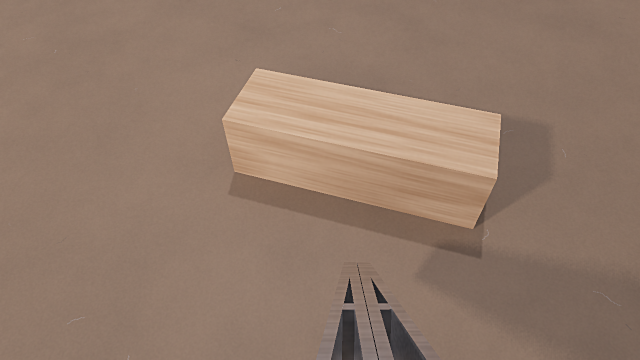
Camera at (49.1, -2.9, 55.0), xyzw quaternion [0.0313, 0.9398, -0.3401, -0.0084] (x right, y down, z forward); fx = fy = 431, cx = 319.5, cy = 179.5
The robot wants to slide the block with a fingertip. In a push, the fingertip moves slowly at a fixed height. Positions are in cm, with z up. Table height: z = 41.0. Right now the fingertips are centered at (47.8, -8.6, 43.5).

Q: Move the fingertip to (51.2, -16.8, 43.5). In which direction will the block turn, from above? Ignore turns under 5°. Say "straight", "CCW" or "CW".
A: CW

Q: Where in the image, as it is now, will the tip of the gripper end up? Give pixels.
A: (248, 101)

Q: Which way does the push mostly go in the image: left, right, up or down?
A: up
